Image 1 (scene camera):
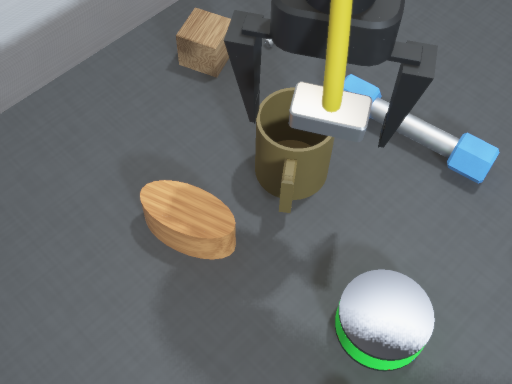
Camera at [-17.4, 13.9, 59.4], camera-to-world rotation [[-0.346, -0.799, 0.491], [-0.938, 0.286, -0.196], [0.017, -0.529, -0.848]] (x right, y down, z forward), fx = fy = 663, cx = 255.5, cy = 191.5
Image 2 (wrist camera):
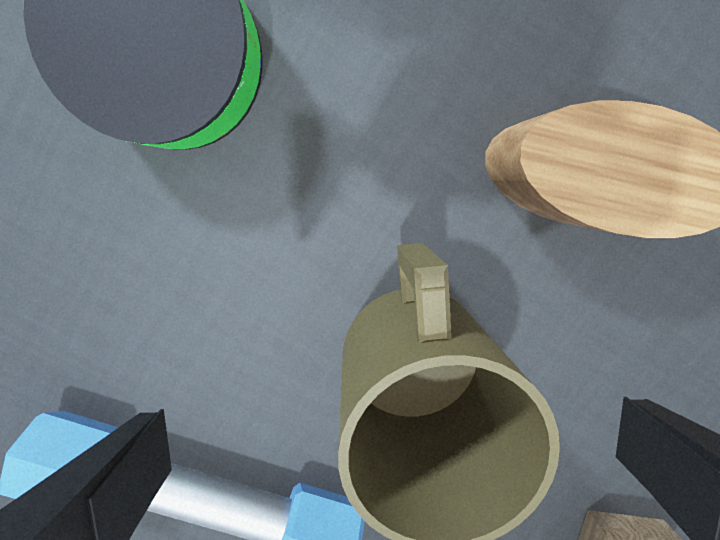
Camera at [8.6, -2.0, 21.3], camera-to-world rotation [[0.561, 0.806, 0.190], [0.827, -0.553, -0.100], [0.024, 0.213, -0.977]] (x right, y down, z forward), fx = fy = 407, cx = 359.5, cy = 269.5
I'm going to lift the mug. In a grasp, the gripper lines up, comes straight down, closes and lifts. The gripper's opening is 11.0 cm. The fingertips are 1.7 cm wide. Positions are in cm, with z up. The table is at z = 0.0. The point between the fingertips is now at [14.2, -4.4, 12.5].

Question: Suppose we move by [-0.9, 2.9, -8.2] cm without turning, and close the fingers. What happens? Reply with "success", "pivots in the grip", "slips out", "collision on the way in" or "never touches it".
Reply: success

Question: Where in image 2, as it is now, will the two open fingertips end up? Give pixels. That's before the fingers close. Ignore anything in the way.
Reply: [290, 270] and [545, 265]

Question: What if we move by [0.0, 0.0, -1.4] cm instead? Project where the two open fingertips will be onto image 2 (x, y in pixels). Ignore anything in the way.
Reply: [190, 408] and [587, 398]

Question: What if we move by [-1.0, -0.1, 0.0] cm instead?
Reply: [137, 409] and [597, 396]
